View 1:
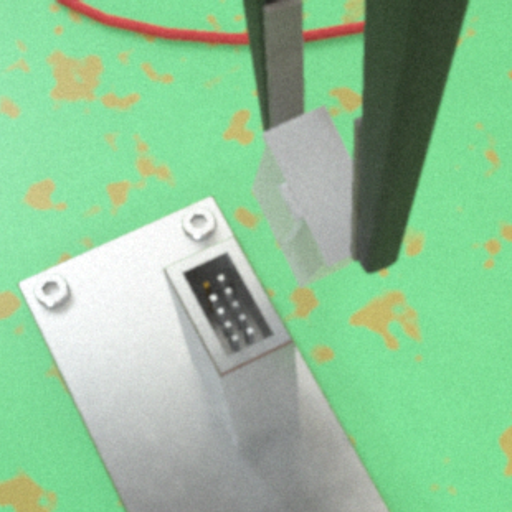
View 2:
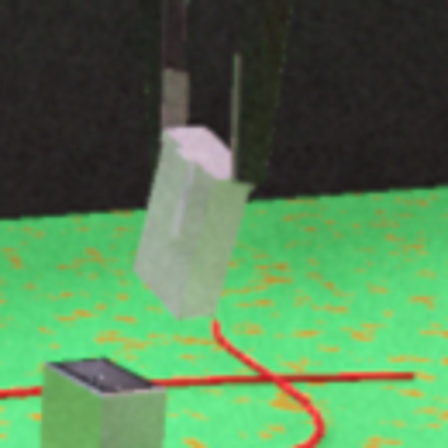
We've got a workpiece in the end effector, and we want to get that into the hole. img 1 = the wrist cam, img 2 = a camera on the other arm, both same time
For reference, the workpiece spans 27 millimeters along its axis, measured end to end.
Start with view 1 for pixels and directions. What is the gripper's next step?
Swing the workpiece's rear end 5.5° left and 19.4° away from the camera, pivoting on its tip. Shift the workpiece 11.8 mm left and 4.1 mm toward the camera. Then slide it straight in.
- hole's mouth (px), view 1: (227, 303)
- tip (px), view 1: (299, 228)
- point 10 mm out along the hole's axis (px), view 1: (221, 273)
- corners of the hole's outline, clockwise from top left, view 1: (181, 272), (227, 251), (274, 334), (227, 357)
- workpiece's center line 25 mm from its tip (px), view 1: (323, 189)
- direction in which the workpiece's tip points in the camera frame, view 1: [-0.14, 0.03, 0.99]
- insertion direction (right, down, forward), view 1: [0.00, 0.34, 0.94]
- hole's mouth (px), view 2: (104, 374)
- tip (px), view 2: (172, 293)
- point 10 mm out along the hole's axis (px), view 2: (107, 316)
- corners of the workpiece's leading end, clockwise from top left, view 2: (132, 271), (169, 268), (214, 317), (176, 321)
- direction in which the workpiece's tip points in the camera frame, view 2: [-0.18, 0.87, 0.45]
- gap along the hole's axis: 13.1 mm
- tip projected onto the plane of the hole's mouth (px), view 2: (168, 368)
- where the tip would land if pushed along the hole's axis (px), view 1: (301, 270)
